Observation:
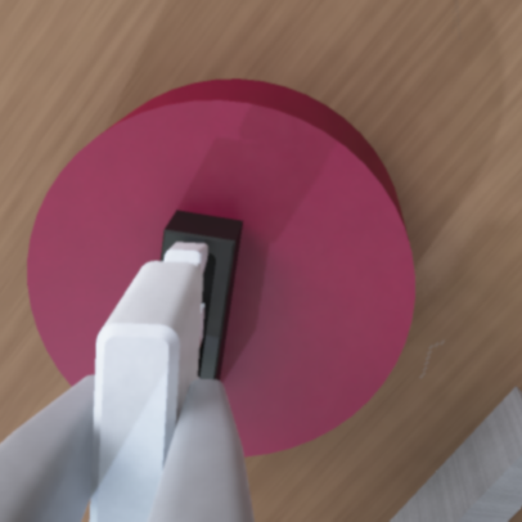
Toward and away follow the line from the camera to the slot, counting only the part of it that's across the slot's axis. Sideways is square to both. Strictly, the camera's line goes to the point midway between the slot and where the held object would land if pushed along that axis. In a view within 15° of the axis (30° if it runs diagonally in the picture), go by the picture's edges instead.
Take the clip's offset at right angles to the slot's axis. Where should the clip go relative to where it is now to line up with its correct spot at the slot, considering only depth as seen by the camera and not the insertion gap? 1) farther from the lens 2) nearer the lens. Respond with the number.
1
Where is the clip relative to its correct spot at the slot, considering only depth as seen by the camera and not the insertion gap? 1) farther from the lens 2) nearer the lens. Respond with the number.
2
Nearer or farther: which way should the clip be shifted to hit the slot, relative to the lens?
Farther
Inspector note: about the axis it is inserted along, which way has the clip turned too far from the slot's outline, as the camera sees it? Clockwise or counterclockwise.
counterclockwise
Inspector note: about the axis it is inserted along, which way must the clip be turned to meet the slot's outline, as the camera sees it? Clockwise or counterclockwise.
clockwise
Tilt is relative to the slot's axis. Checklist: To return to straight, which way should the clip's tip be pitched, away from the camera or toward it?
The tip should be pitched 8.6° toward the camera.
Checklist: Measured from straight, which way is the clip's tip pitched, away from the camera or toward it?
The tip is pitched 8.6° away from the camera.
